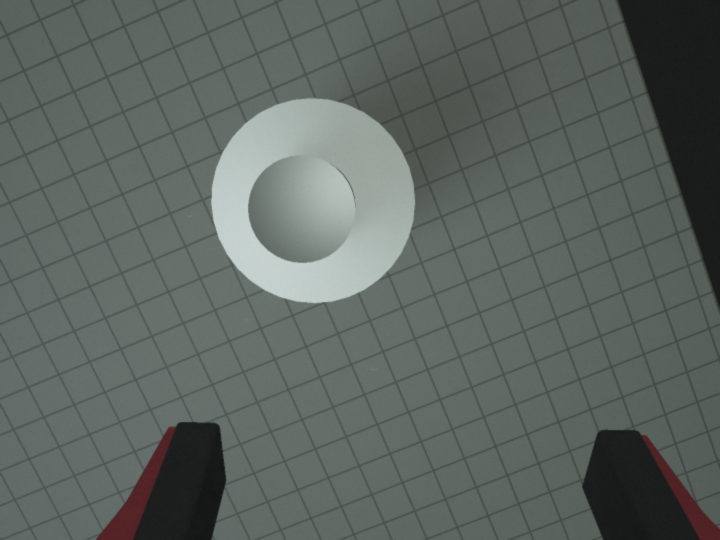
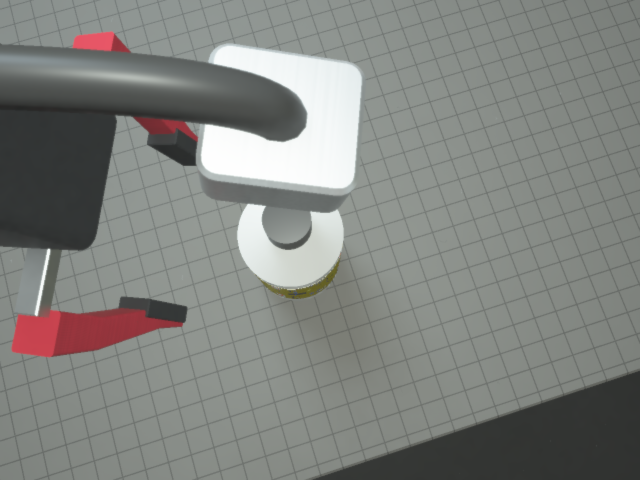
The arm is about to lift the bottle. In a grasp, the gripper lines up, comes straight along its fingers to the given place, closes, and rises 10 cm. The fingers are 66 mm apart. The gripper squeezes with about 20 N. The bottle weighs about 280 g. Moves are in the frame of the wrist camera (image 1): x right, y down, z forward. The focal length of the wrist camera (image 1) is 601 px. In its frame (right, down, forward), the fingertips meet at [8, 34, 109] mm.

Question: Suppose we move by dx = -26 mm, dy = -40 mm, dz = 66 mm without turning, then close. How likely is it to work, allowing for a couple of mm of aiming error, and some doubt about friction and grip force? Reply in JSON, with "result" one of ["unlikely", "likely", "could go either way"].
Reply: {"result": "could go either way"}
